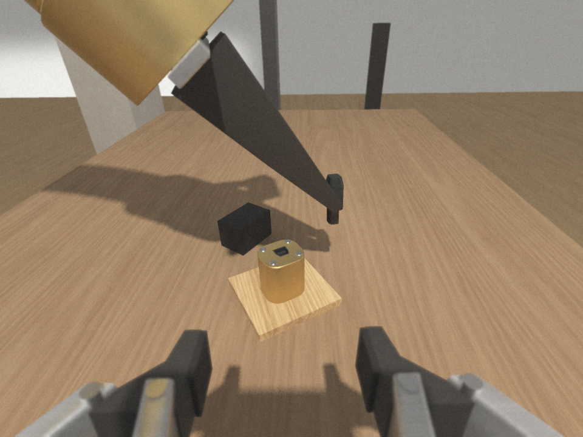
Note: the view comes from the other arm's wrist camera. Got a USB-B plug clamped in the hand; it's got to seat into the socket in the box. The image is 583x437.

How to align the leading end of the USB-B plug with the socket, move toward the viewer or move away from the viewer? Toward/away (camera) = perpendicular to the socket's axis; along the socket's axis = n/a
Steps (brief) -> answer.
Tip at [333, 222], socket at [281, 251]
Gap along the axis ≈ 9.2 mm
Pushed straight in, it lands at [332, 232]
Its miss has a component of 19.7 px away from the viewer
Scale that way ≈ 0.81 px/mm
Offset = 19.7 / 0.81 = 24.3 mm
Answer: toward

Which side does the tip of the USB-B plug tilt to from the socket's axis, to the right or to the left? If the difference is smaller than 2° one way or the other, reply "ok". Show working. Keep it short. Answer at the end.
Tip at [333, 222]
30 mm back along its center line: [334, 184]
If it were straight, that would be at [335, 186]
The difference has a component of 0.9 px to the left
At about 1.43 px/mm, that's 0.9 / 1.43 = 0.6 mm
Its rear end leans asin(0.6 / 30) = 1° that way, so its tip points to the right
Answer: ok

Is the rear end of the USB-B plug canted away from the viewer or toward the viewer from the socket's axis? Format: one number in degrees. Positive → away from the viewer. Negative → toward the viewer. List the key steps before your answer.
If it were straight, the USB-B plug would be seen about 57° from end-on
It's seen about 64° from end-on
Its rear end leans 64 - 57 = 7° away from the viewer, so its tip points toward the viewer
Answer: 7

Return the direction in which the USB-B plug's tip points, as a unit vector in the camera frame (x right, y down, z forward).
[0.03, 0.90, 0.42]

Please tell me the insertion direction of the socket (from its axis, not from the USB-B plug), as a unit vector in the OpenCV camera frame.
[0.02, 0.85, 0.53]

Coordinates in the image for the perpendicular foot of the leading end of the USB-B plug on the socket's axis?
[281, 240]
